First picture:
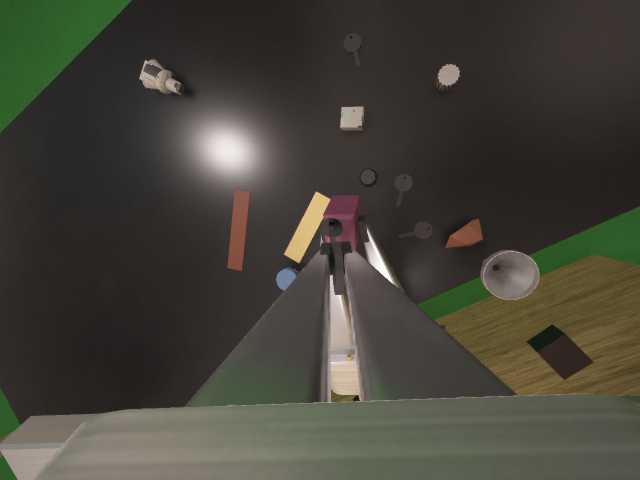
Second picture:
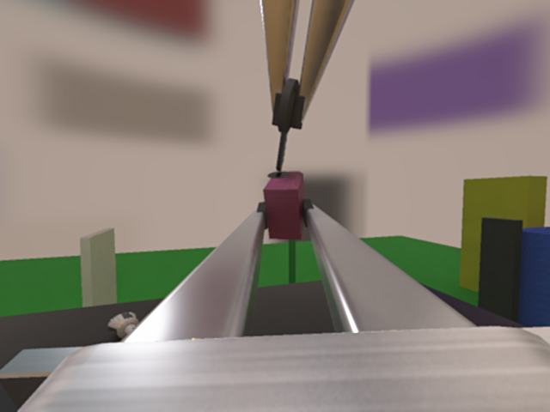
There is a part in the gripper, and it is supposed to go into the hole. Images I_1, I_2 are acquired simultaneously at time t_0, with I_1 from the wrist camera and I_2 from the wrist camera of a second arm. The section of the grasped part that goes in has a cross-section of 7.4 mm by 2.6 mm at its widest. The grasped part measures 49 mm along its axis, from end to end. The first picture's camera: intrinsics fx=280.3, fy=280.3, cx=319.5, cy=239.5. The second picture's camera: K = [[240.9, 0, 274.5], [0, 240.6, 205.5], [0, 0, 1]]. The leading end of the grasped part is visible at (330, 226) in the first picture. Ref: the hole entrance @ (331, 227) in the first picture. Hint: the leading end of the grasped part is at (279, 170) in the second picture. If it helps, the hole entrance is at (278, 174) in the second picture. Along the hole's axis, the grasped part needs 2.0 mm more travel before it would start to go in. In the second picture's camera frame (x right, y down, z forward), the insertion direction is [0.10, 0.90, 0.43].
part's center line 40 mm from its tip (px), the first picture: (337, 273)
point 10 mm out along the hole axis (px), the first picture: (328, 235)
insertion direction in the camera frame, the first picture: [0.22, -0.49, 0.84]
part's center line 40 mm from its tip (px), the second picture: (289, 99)
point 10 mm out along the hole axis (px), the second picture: (277, 158)
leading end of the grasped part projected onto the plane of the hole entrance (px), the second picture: (279, 173)
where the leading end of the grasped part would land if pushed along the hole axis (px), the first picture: (331, 224)
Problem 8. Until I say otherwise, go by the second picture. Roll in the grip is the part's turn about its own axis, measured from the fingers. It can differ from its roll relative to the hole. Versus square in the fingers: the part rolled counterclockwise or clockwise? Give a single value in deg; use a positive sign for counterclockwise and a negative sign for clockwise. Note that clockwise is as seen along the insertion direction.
-3
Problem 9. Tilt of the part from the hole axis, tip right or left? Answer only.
left
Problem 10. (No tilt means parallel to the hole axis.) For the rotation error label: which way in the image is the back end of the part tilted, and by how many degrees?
Right, 12°
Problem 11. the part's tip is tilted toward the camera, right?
no
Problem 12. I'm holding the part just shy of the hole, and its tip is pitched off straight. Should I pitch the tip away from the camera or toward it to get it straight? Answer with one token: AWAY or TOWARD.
TOWARD
